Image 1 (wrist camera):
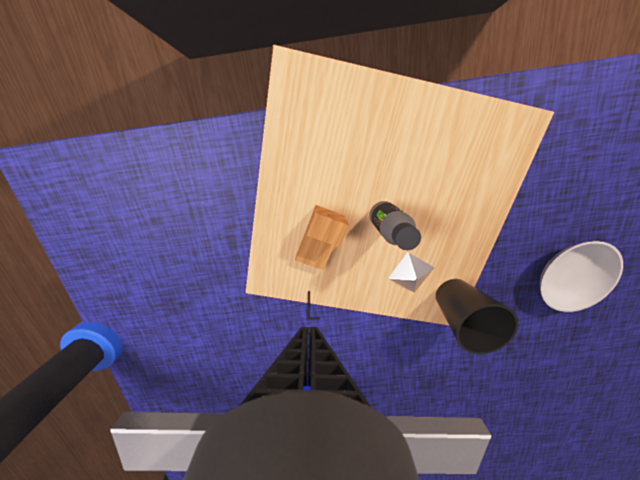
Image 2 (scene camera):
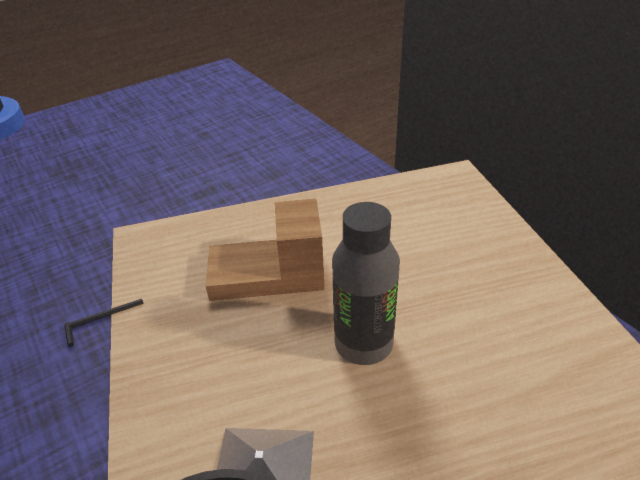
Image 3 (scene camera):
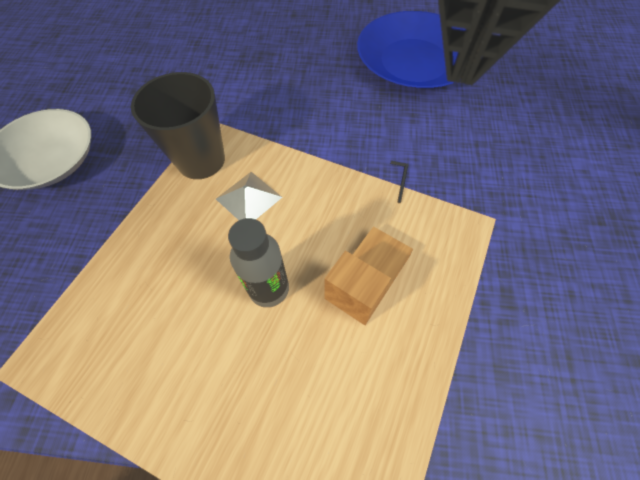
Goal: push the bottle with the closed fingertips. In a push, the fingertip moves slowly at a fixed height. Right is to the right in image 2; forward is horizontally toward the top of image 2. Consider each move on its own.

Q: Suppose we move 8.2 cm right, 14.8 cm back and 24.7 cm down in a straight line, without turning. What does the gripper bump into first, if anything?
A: The bottle

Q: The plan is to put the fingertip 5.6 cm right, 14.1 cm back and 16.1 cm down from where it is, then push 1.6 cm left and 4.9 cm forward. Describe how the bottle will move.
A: It starts to tip over.
